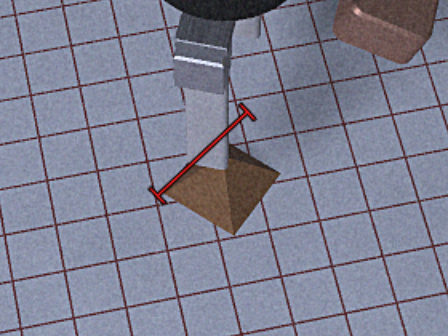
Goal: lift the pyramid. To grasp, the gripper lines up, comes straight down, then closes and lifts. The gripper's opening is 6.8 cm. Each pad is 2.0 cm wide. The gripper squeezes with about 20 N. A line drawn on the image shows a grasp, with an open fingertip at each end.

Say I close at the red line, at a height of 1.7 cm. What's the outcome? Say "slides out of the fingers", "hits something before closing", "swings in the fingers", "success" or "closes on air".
slides out of the fingers
